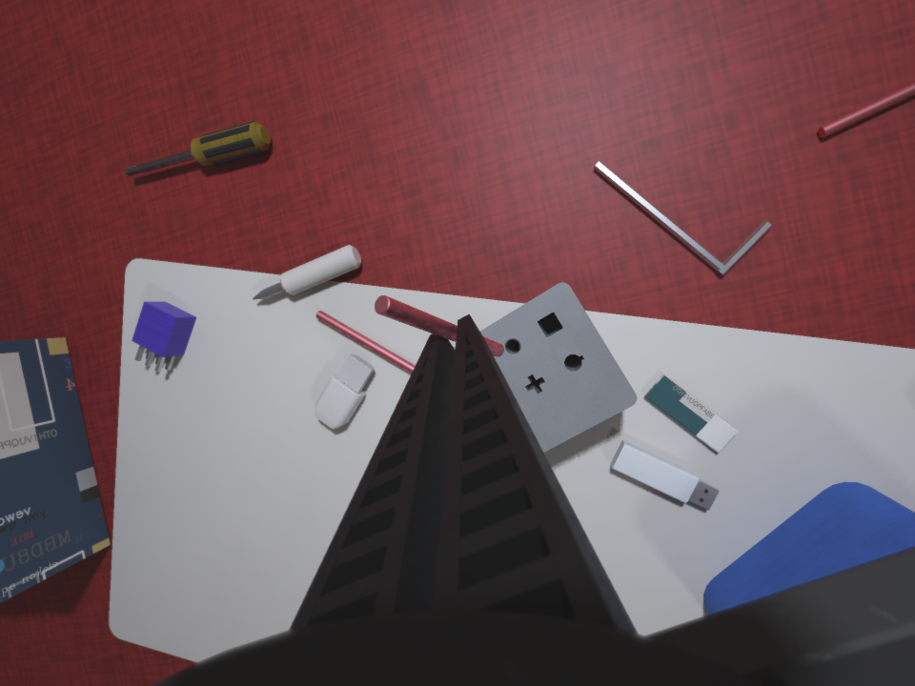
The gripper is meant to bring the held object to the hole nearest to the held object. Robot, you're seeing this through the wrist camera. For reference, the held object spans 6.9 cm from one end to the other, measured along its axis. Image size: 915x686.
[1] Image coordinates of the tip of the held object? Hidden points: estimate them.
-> (498, 350)
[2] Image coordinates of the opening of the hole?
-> (512, 346)
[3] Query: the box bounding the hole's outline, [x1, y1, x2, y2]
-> [505, 339, 520, 354]
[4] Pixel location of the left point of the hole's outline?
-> (505, 346)
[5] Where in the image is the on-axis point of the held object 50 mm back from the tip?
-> (422, 320)
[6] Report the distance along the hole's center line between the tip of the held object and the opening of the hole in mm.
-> Can't tell exactly when looking along the axis: roughly 35 to 59 mm. A look from the side would help.
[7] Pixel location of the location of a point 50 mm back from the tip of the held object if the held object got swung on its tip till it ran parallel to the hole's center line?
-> (476, 365)
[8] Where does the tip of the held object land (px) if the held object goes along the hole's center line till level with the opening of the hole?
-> (509, 341)
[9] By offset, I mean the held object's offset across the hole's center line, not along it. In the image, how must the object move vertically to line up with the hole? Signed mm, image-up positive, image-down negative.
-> -2.4 mm
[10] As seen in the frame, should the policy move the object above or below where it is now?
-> Below
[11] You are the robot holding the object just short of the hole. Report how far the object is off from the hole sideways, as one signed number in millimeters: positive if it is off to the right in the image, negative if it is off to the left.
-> -1.3 mm
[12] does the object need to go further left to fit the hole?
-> no
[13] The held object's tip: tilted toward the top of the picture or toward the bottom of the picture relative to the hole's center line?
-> Down
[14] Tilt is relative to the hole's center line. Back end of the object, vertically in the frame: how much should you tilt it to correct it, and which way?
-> 14.7°, down
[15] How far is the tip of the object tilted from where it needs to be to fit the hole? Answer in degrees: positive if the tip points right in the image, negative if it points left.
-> +20.4°
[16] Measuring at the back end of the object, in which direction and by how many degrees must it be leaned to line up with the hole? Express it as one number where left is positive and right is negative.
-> -20.4°
